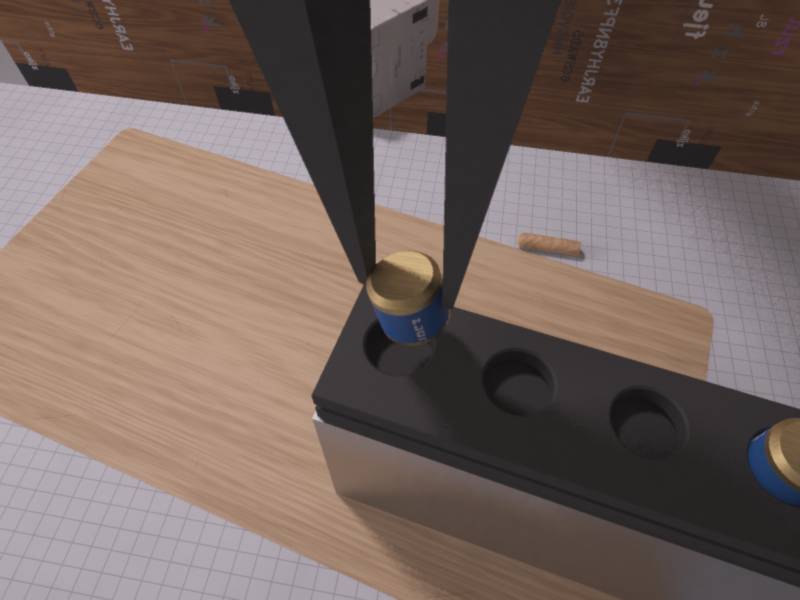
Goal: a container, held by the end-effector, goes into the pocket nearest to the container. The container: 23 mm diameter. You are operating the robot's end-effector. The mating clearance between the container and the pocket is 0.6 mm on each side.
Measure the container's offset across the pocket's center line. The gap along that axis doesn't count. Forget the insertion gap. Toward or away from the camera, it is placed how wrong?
Too far away from the camera
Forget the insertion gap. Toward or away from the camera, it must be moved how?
Toward the camera
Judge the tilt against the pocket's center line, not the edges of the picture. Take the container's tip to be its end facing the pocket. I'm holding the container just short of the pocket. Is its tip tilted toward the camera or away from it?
Toward the camera.
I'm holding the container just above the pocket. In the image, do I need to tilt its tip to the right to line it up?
No
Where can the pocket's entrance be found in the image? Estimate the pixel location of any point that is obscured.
(399, 343)
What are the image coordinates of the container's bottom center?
(416, 319)
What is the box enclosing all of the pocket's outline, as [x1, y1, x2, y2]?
[365, 314, 433, 374]
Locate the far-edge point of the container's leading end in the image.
(417, 296)
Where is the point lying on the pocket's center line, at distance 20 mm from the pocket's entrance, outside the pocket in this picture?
(399, 313)
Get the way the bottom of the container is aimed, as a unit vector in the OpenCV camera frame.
[0.21, 0.59, 0.78]
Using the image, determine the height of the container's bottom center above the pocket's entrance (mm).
14.6 mm
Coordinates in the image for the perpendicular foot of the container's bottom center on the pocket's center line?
(399, 321)
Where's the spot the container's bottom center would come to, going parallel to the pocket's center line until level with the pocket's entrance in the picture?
(415, 341)
